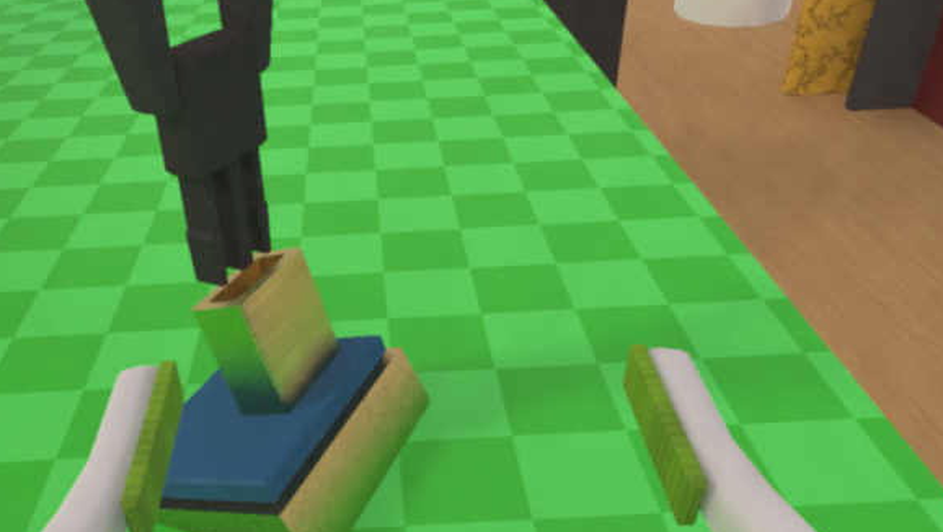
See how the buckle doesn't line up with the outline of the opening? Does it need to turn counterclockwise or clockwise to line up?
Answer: counterclockwise
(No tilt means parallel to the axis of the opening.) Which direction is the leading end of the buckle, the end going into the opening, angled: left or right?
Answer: left
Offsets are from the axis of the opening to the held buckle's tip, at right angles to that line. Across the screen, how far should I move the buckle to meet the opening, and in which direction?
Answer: 1.6 mm to the right
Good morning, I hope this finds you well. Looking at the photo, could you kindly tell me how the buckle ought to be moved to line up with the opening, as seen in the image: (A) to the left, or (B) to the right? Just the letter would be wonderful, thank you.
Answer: B
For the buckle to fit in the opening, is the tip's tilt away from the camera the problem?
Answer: Yes
